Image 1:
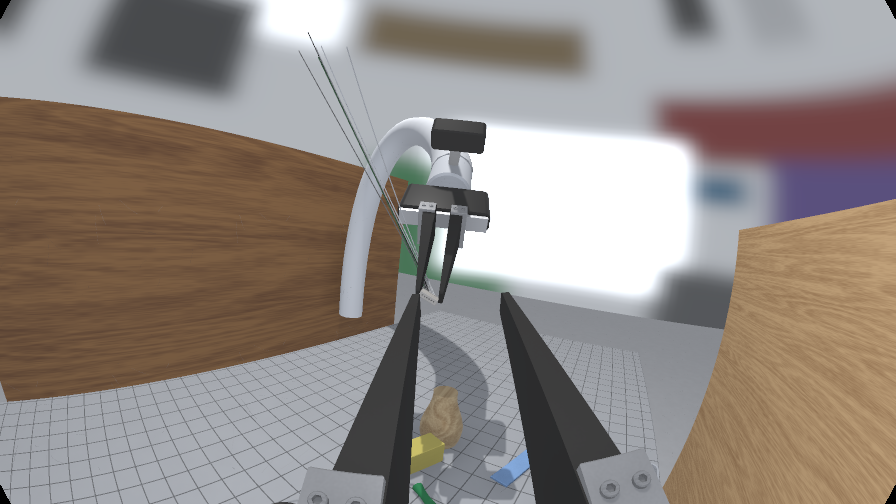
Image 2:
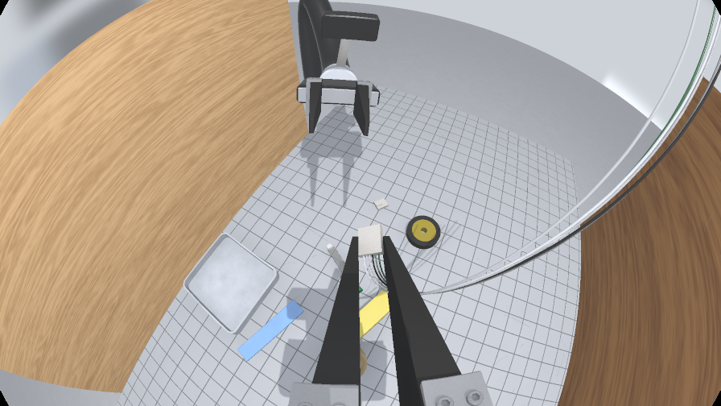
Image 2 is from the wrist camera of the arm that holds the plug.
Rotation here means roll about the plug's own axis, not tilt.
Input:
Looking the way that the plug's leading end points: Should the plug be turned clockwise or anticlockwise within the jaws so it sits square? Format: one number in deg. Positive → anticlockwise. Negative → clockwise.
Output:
-25

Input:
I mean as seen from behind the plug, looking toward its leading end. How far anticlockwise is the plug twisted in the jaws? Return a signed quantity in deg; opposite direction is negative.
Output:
+25

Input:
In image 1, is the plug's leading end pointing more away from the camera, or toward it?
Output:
Toward

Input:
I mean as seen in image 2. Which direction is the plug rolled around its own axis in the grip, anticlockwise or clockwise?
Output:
Anticlockwise

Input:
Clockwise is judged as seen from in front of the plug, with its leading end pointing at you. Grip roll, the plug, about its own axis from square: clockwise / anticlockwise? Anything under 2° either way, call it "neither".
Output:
Clockwise
